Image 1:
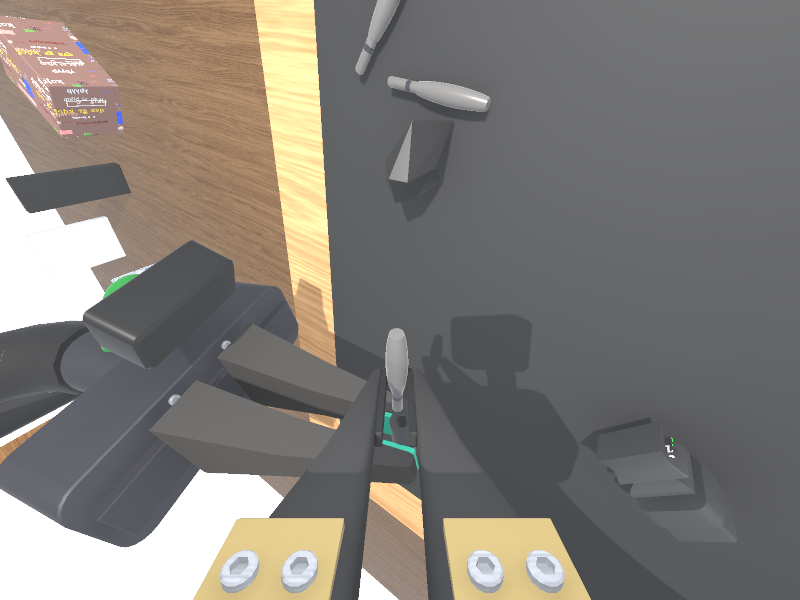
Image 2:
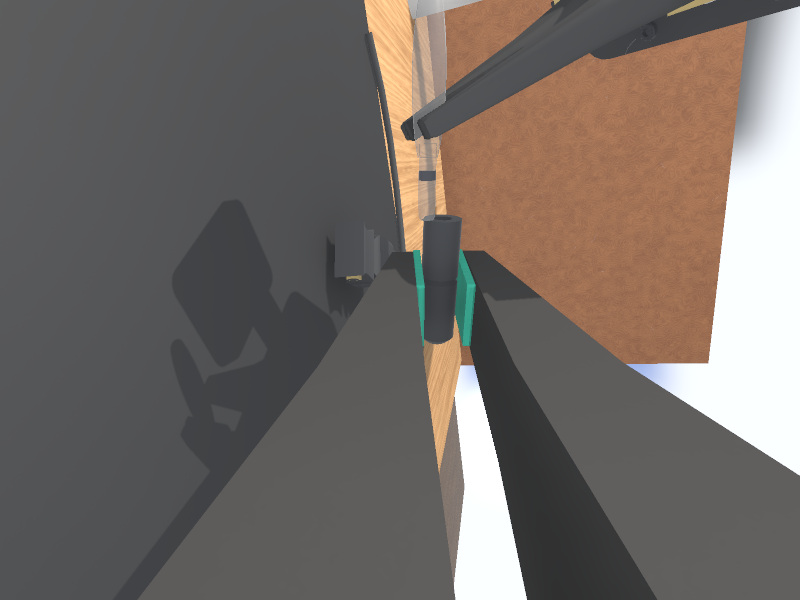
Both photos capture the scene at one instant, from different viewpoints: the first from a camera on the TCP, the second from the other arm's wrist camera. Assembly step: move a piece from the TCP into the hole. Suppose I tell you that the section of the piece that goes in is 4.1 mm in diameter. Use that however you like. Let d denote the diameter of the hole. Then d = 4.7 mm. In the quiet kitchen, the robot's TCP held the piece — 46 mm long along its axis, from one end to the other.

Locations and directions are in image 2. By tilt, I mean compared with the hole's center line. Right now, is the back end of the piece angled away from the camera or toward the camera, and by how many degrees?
Away from the camera, 3 degrees
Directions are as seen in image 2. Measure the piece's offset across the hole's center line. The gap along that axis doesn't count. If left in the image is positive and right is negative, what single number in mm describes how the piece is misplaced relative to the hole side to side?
+4 mm
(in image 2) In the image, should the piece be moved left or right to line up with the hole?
Right
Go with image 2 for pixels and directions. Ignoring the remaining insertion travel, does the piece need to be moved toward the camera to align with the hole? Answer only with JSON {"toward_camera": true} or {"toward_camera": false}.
{"toward_camera": false}
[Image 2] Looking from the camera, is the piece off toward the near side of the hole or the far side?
Near side
